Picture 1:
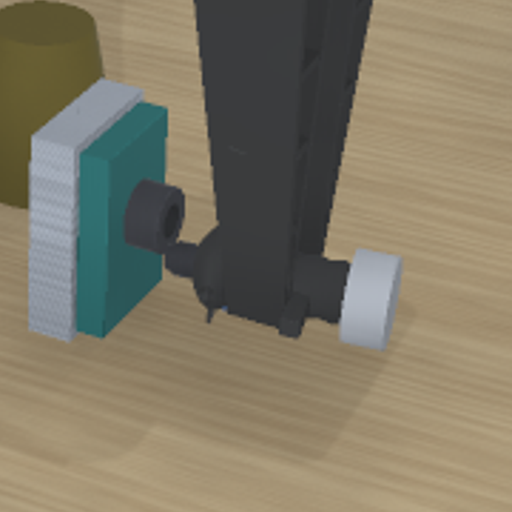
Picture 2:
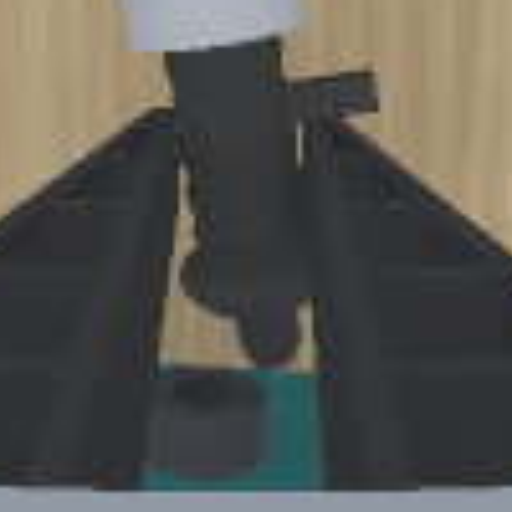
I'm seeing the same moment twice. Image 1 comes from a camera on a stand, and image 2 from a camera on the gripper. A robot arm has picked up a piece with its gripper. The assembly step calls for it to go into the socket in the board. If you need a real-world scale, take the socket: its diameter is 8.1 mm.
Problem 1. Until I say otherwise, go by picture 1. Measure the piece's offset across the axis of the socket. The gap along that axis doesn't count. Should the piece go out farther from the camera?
Yes

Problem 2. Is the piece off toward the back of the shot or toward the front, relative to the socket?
Toward the front

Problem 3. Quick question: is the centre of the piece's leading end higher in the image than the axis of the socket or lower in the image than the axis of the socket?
Lower

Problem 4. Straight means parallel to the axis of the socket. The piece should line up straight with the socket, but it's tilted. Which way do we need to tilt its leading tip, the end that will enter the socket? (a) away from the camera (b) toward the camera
a

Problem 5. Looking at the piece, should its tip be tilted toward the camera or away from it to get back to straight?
away

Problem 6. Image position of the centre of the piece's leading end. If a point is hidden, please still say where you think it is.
[166, 255]

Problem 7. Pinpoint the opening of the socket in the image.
[171, 221]

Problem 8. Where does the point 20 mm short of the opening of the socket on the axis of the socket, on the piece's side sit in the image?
[253, 244]

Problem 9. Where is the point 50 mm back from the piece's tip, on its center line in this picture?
[390, 303]

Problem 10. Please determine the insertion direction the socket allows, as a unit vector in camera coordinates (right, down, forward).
[-0.87, -0.20, 0.45]

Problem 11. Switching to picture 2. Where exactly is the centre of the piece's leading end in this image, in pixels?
[274, 361]

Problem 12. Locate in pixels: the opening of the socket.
[204, 391]

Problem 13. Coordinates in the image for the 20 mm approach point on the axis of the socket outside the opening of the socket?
[209, 236]

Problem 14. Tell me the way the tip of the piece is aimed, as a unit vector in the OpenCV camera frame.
[0.16, 0.98, 0.10]

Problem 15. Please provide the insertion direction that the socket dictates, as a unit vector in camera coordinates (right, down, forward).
[-0.04, 0.99, 0.16]

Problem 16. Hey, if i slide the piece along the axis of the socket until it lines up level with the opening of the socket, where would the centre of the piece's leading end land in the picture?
[273, 381]

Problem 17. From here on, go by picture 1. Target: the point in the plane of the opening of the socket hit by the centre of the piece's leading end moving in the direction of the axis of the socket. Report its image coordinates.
[154, 252]

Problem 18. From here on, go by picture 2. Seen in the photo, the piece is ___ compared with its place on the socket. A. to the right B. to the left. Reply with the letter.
A

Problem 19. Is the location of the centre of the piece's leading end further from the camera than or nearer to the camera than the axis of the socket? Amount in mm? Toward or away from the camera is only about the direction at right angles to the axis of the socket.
Further, 3.4 mm

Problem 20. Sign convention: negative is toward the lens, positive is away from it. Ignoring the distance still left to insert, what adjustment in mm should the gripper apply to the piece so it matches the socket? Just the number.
-3.4
